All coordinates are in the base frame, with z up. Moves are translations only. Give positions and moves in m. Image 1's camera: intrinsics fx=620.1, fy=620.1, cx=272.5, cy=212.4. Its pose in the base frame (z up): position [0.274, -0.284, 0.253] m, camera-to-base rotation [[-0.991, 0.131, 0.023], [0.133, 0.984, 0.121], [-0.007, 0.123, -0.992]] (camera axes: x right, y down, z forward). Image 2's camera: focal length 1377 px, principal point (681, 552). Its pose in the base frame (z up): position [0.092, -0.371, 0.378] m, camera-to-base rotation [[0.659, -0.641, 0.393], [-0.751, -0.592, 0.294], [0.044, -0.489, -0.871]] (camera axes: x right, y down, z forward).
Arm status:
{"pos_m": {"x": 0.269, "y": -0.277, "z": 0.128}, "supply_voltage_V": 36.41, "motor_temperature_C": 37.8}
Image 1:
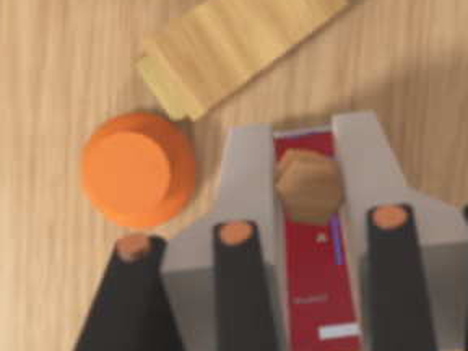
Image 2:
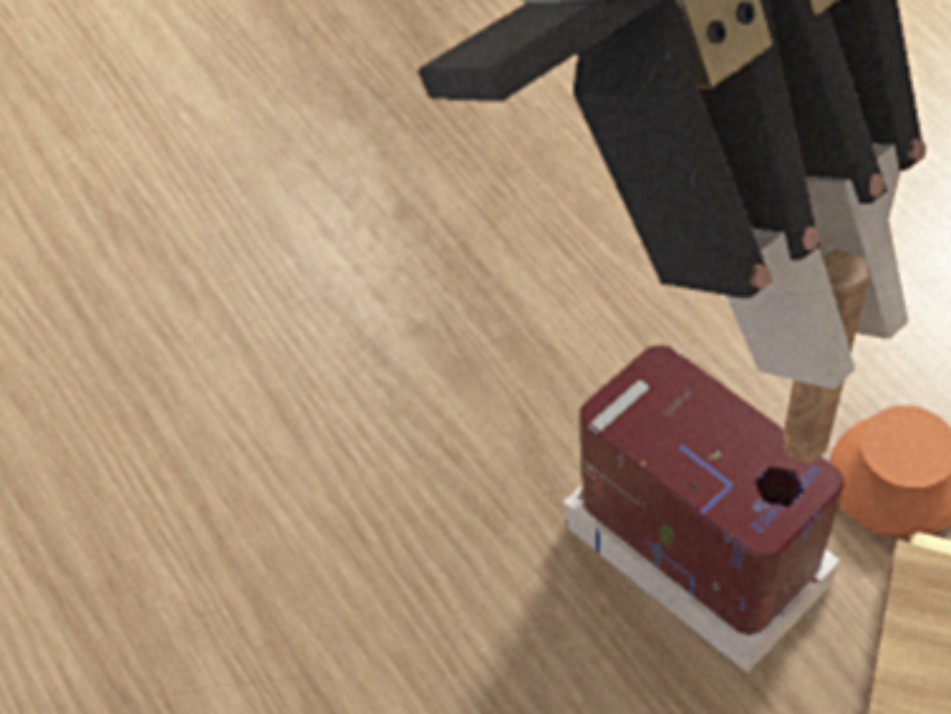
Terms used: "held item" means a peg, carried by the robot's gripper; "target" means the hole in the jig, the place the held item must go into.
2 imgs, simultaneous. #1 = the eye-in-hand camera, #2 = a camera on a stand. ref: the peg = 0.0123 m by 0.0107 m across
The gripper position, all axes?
{"x": 0.269, "y": -0.277, "z": 0.128}
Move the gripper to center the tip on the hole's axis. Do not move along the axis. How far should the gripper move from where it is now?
{"x": -0.001, "y": 0.004, "z": 0.000}
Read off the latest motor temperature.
37.8 C
